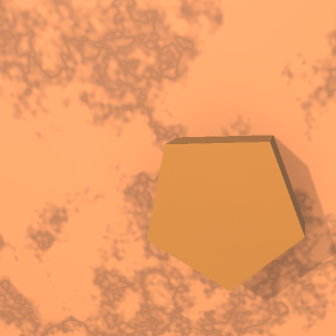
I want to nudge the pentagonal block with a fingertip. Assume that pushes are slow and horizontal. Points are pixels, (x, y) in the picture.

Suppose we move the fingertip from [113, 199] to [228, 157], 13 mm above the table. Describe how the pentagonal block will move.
It slides, and turns clockwise by about 30° (seen from above).

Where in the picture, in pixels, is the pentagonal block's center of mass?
[226, 207]

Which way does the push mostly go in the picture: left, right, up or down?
right
